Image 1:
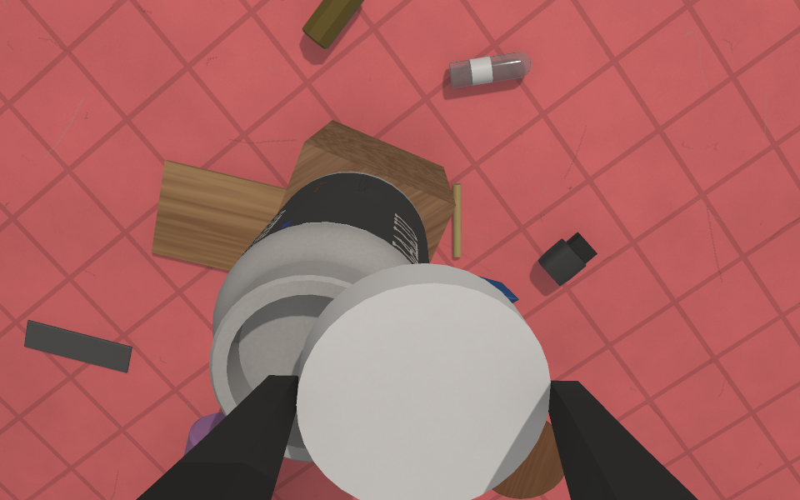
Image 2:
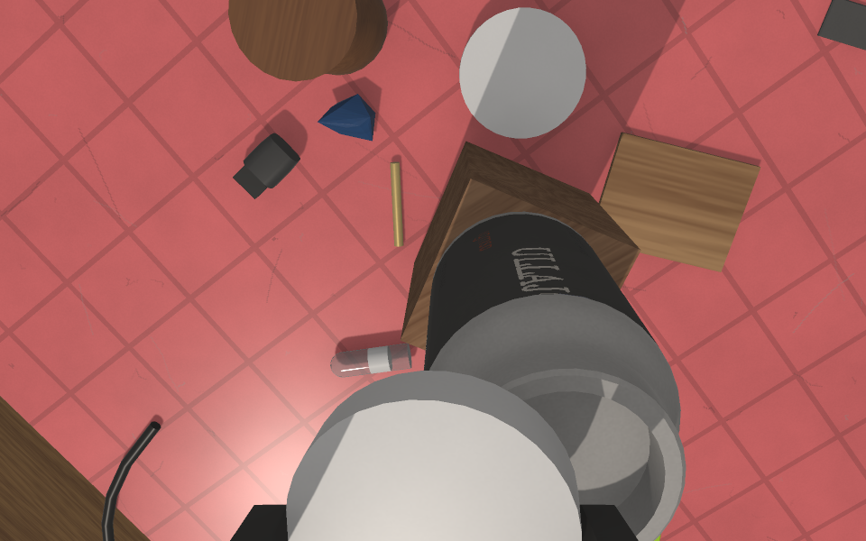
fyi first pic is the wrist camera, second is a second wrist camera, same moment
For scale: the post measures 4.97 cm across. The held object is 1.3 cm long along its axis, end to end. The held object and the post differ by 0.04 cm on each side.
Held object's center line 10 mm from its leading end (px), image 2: [432, 526]
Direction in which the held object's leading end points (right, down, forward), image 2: [0.14, -0.28, 0.95]
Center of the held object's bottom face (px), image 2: [439, 496]
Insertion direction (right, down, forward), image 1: [0.01, -0.28, 0.96]
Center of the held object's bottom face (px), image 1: [418, 375]
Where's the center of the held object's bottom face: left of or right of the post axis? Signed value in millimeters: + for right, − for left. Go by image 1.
+25.1
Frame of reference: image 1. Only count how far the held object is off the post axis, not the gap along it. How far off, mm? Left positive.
-25.1 mm
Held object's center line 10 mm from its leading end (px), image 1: [424, 396]
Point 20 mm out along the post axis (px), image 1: [298, 416]
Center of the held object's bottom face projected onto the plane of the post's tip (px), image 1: [418, 368]
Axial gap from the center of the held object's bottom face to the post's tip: 3.4 mm
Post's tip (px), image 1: [311, 374]
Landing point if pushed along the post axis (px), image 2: [439, 486]
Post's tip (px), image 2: [564, 481]
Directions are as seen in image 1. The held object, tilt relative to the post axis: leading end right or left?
Left
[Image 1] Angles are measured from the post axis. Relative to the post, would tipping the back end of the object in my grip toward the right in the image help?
No
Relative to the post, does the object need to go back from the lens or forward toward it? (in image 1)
Back from the lens, 5.4 mm.
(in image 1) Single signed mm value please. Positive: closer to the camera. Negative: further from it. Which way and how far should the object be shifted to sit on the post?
-5.4
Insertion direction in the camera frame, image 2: [0.03, -0.30, 0.95]
